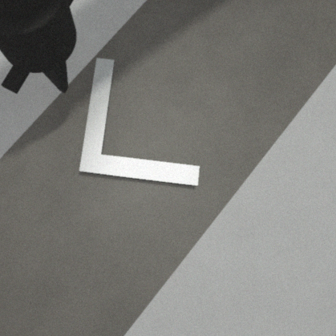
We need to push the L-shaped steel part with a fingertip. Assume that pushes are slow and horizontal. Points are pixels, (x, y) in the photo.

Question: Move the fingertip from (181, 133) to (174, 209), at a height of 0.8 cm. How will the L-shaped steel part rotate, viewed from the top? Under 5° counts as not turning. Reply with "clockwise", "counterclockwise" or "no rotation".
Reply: clockwise
